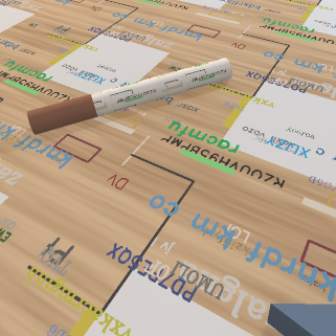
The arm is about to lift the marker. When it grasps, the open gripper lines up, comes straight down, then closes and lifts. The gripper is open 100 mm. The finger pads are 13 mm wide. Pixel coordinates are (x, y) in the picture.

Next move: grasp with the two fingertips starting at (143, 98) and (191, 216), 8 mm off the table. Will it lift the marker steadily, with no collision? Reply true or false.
false
